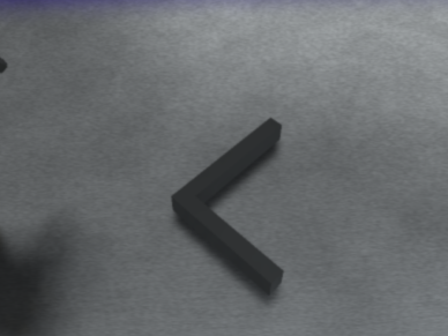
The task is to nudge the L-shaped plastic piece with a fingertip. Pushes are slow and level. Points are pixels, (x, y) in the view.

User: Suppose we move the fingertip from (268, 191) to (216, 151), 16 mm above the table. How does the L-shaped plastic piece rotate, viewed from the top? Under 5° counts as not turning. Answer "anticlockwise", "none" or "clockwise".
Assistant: anticlockwise

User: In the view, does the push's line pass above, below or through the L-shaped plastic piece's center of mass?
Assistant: Above it

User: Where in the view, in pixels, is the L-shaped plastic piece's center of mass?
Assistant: (230, 196)

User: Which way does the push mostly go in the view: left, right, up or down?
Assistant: left
